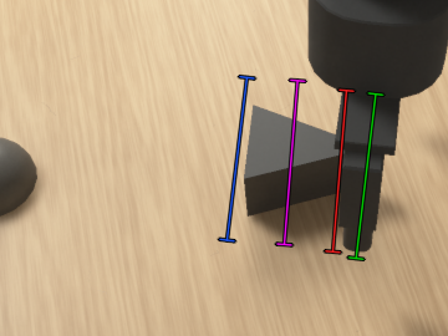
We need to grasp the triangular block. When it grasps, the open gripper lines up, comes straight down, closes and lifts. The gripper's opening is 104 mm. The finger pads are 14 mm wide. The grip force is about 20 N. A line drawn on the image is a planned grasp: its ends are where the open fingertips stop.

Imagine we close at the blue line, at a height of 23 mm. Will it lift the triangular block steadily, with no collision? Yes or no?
No
